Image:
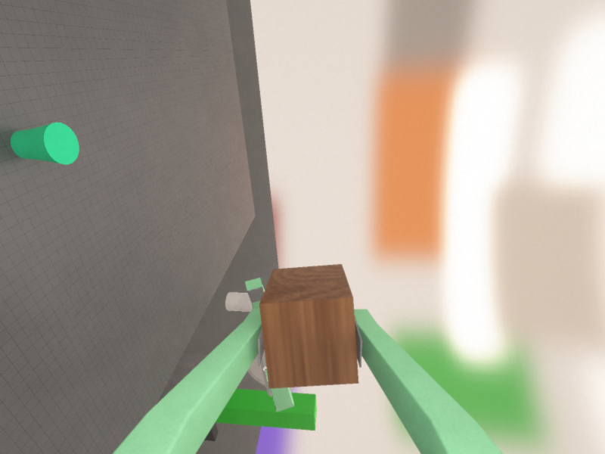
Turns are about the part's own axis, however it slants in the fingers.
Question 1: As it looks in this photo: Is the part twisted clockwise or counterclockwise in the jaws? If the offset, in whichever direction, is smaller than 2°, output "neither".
counterclockwise

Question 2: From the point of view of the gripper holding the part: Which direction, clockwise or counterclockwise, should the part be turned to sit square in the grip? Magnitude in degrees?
clockwise, 5°
